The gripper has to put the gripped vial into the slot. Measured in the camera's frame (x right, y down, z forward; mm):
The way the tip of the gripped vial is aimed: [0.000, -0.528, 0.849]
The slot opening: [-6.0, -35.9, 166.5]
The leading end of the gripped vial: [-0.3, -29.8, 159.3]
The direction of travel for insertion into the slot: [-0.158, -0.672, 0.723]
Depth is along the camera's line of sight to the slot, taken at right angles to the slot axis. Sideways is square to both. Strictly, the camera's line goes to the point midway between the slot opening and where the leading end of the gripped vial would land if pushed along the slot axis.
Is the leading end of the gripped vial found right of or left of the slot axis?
right

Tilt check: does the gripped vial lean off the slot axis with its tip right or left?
right

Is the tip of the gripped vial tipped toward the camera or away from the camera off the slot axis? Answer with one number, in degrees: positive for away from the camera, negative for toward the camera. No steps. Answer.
13
